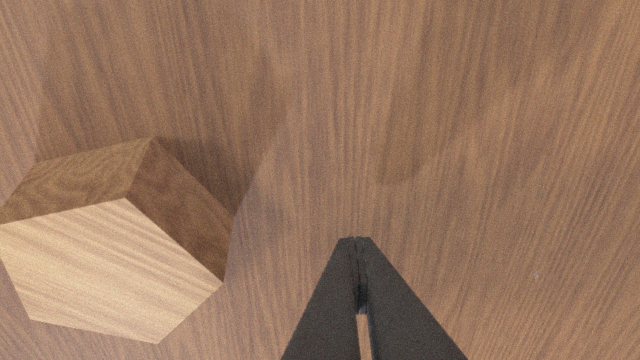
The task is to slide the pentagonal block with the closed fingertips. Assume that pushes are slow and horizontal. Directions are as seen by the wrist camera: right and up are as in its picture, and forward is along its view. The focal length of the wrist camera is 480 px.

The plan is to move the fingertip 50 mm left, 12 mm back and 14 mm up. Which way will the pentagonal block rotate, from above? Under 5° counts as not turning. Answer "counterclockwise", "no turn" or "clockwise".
counterclockwise

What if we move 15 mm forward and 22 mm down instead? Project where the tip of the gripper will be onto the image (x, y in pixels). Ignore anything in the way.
(350, 312)

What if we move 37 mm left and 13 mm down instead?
(232, 293)
